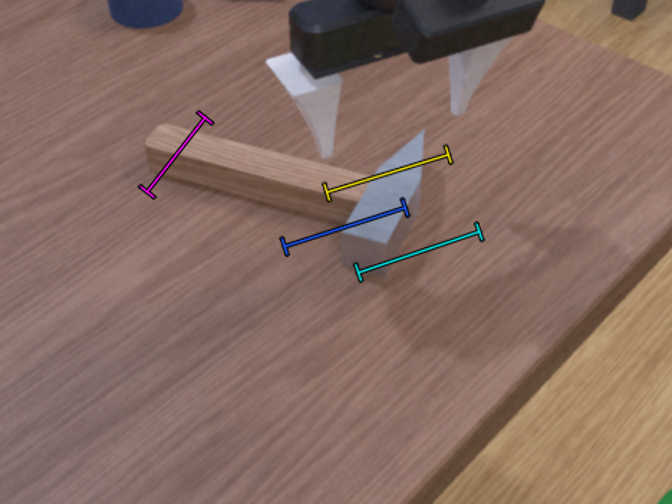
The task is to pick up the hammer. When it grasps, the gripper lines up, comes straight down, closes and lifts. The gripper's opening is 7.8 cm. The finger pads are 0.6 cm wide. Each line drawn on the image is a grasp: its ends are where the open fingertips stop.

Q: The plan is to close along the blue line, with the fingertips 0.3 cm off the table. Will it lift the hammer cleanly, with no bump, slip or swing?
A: No
